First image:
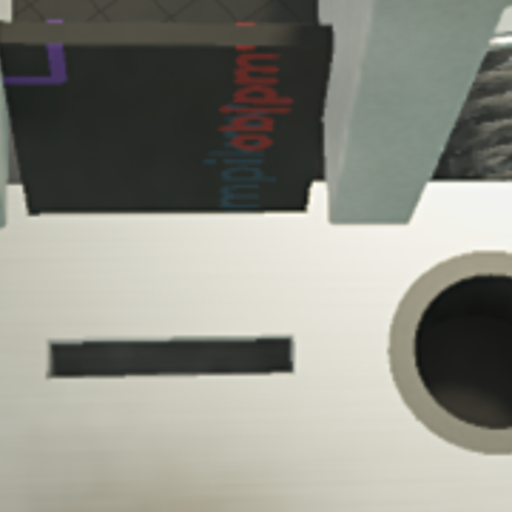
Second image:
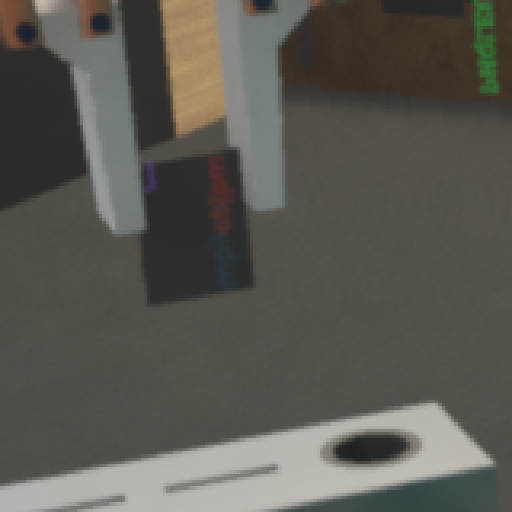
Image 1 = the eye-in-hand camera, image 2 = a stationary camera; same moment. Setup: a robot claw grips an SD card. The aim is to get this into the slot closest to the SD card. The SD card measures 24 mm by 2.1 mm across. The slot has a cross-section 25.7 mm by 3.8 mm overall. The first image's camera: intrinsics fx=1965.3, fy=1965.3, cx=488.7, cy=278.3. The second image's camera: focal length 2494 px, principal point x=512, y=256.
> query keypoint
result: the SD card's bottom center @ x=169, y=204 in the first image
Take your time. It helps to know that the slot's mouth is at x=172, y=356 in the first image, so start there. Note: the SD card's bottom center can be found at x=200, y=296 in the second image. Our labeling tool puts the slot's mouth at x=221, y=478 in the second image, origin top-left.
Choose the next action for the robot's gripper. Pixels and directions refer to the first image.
It's lined up and straight, so slide it straight in.
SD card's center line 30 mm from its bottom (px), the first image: x=167, y=46
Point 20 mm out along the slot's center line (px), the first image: x=171, y=293
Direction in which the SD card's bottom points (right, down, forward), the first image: [-0.15, 0.35, 0.93]
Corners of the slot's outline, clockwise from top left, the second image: x=163, y=486, x=274, y=464, x=279, y=470, x=167, y=492
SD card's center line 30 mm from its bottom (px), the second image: x=185, y=165
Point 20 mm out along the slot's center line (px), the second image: x=212, y=395
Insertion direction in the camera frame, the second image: [0.07, 0.95, 0.31]
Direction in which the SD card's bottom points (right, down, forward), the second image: [0.07, 0.95, 0.31]
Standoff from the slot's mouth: 43 mm
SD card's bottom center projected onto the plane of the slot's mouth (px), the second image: x=221, y=478
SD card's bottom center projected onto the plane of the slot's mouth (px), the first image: x=170, y=358
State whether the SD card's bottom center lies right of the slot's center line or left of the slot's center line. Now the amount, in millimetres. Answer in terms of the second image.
0 mm
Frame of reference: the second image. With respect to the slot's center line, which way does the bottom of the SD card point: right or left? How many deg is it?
0°
